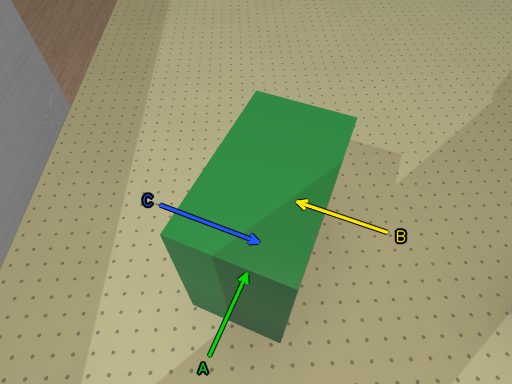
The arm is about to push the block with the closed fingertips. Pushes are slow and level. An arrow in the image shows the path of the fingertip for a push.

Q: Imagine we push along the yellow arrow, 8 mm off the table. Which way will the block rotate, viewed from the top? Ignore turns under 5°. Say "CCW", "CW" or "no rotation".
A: CCW
